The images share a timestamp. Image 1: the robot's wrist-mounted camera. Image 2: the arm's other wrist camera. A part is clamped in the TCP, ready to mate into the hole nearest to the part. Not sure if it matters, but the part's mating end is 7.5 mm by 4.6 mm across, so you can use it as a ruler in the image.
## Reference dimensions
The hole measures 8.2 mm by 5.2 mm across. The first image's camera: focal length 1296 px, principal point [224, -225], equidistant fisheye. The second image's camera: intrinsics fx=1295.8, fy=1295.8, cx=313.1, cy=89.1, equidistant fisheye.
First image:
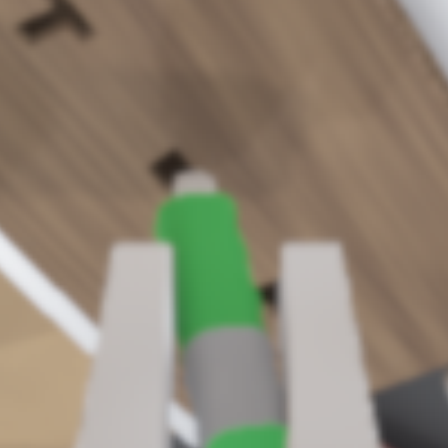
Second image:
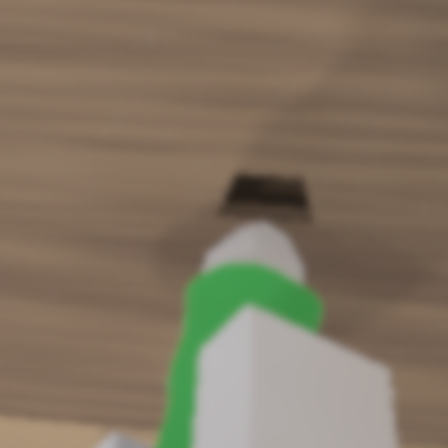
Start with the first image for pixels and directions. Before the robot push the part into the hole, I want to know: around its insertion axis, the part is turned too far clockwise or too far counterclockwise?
Too far clockwise
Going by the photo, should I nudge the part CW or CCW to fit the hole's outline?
Nudge it 37.1° CCW.
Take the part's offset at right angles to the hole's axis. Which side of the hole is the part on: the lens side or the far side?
the lens side
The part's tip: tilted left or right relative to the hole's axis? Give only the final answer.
Left
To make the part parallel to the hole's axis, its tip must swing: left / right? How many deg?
10.2° right
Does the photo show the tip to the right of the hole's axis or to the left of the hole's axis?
Right
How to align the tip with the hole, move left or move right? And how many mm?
1.5 mm left
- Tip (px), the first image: [186, 182]
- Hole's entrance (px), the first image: [174, 174]
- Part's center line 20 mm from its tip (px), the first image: [214, 306]
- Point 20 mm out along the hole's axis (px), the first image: [169, 296]
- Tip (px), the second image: [266, 234]
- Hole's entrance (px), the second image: [267, 198]
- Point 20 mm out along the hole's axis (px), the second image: [260, 391]
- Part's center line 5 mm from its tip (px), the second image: [257, 284]
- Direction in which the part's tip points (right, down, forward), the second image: [0.12, -0.72, 0.68]
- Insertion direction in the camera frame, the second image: [0.00, -0.63, 0.78]
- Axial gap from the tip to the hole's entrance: 2.4 mm
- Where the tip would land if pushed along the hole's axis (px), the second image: [266, 214]
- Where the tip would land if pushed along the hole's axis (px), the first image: [187, 168]
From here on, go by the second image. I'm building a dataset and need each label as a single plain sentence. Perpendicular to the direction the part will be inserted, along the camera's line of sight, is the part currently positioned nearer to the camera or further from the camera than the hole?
It is positioned further from the camera.
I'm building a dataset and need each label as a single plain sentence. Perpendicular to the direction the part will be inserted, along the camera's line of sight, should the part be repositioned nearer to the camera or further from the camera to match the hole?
It should be repositioned nearer to the camera.
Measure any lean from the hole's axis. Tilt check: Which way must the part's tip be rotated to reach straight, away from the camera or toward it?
The tip must be rotated 8.1° away from the camera.
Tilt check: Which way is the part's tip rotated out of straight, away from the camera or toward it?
The tip is rotated 8.1° toward the camera.
